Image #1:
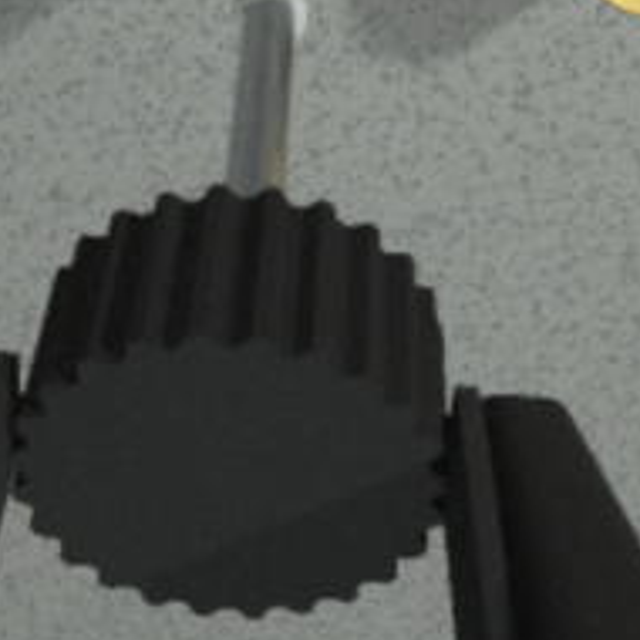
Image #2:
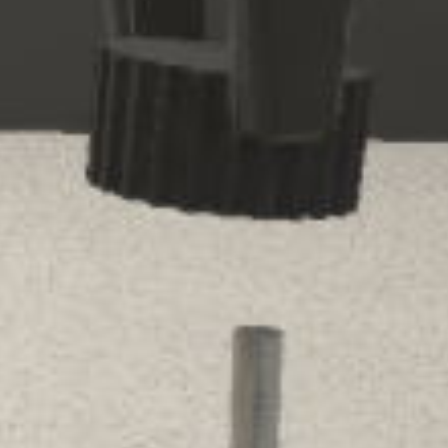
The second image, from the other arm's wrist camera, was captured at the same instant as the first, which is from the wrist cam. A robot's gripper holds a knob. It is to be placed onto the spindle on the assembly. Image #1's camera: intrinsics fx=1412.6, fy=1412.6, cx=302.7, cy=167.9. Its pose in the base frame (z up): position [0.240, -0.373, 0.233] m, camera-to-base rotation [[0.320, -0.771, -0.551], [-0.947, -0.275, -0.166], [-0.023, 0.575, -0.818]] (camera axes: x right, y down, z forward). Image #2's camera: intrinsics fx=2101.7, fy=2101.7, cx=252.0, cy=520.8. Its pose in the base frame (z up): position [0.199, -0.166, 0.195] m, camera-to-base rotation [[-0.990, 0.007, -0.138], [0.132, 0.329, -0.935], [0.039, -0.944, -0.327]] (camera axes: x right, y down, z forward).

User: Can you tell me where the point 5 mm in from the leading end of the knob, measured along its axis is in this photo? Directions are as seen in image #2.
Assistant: [227, 146]
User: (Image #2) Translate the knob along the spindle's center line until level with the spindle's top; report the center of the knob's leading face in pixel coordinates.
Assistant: [217, 333]
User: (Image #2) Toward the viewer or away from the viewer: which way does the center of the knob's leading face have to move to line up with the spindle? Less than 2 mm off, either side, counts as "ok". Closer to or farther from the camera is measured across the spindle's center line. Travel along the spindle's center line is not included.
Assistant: ok
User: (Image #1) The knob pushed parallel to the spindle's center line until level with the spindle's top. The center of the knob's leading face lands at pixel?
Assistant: [255, 211]
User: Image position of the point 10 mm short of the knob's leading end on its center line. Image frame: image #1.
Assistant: [233, 440]
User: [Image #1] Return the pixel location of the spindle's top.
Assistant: [248, 255]
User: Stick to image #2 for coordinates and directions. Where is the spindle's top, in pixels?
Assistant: [258, 331]
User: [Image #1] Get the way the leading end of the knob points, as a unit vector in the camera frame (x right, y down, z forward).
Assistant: [0.05, -0.63, 0.78]
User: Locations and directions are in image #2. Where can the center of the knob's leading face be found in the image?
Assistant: [222, 192]
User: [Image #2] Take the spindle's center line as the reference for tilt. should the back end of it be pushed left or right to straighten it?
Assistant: left
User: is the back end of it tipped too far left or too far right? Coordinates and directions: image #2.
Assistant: right
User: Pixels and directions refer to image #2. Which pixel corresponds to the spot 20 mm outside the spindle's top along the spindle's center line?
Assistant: [265, 150]
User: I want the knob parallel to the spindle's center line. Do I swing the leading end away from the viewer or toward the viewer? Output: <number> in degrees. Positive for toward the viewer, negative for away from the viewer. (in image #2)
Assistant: 0
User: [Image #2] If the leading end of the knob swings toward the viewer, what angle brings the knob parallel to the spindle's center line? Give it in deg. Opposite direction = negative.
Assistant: 0
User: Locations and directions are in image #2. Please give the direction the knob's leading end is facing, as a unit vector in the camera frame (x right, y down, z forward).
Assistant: [-0.11, 0.94, 0.32]
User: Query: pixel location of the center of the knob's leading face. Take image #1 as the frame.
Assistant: [244, 336]
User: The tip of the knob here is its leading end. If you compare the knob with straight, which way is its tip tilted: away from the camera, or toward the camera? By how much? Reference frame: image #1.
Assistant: Toward the camera, 4 degrees
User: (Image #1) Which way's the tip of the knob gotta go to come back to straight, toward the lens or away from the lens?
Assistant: Away
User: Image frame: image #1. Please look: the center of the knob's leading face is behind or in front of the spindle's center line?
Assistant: in front
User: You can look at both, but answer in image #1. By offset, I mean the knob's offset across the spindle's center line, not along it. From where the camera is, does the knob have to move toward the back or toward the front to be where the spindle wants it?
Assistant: back
